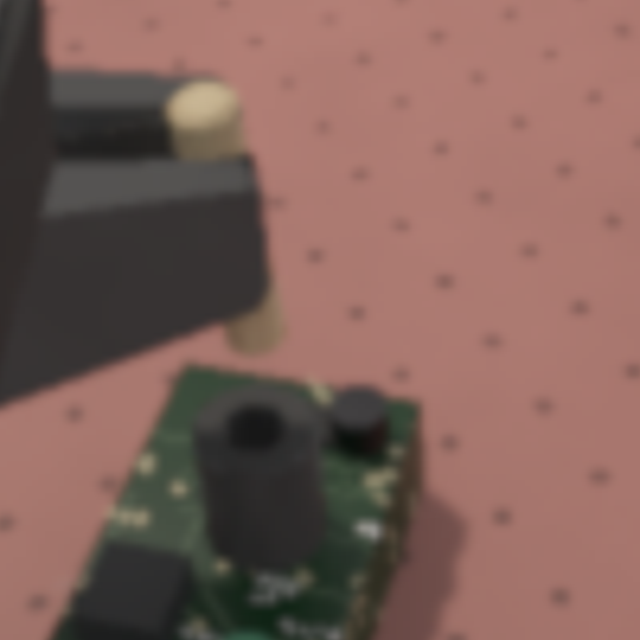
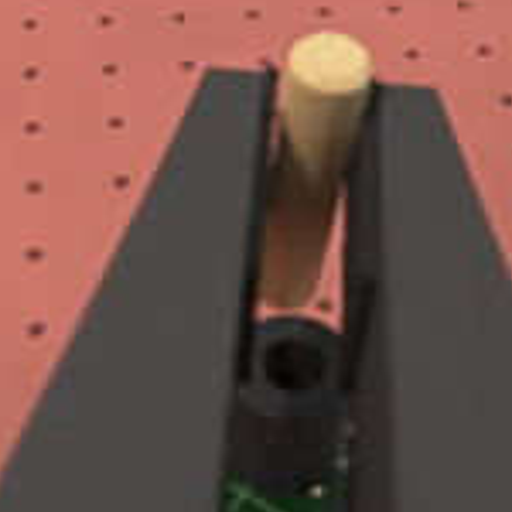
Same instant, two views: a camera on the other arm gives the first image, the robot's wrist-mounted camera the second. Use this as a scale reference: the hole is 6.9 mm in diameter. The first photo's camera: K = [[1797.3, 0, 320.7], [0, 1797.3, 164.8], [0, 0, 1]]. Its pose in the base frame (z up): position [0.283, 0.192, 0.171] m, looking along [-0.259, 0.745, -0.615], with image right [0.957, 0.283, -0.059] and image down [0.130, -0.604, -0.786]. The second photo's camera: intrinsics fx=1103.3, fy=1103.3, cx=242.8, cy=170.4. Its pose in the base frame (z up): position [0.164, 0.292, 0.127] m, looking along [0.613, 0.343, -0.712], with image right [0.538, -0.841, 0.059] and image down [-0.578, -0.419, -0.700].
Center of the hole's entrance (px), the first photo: [254, 427]
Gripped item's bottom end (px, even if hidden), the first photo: [257, 338]
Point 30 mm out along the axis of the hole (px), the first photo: [229, 217]
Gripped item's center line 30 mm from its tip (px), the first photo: [207, 125]
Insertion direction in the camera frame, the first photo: [0.06, 0.79, 0.62]
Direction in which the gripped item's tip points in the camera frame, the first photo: [0.14, 0.75, 0.65]
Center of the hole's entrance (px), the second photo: [293, 363]
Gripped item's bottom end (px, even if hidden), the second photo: [283, 287]
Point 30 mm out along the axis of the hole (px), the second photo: [324, 169]
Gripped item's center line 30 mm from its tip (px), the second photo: [327, 83]
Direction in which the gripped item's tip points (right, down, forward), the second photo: [-0.09, 0.63, 0.77]
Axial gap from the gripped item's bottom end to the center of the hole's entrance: 11.0 mm
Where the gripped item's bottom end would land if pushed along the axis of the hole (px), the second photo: [275, 350]
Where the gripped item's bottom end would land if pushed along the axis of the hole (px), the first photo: [265, 411]
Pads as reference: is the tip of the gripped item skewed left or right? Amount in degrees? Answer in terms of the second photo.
Left, 3°
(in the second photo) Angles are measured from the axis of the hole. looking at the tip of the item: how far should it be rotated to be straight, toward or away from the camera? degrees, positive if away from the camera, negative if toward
-5°
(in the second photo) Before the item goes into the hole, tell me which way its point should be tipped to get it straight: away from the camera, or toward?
Toward
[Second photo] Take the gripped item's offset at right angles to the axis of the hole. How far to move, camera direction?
1.4 mm toward the camera.
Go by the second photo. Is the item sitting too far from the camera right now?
Yes
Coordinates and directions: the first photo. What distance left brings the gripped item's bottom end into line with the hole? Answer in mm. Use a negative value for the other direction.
1.4
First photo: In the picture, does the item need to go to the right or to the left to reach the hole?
It needs to go to the left.
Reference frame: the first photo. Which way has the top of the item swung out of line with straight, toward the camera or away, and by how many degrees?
Toward the camera, 3°
